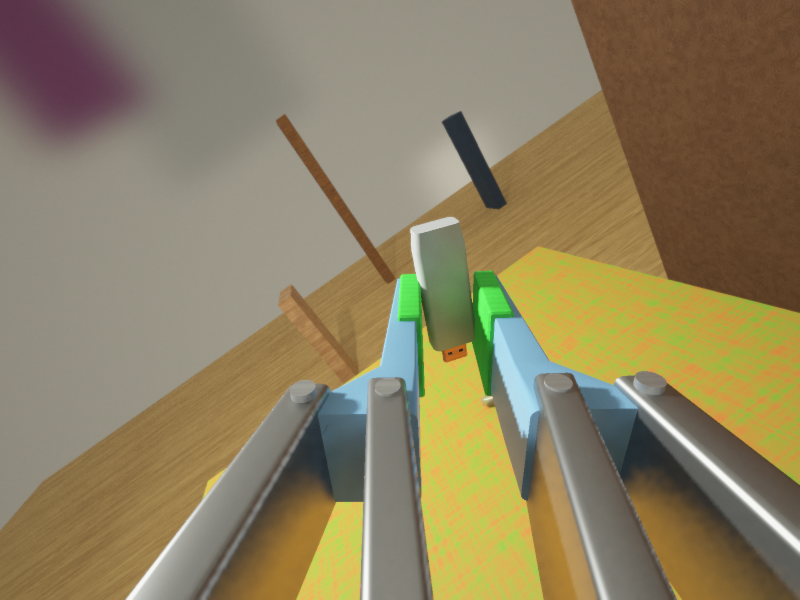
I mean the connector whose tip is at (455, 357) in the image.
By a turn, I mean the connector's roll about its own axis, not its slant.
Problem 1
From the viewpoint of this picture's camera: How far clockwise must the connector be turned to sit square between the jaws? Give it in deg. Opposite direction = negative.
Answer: 15

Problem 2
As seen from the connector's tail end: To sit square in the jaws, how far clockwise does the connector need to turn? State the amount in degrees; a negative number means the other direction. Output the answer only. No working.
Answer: 15

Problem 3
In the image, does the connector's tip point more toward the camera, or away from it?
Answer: Away

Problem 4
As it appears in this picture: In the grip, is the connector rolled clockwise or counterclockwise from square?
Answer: Counterclockwise
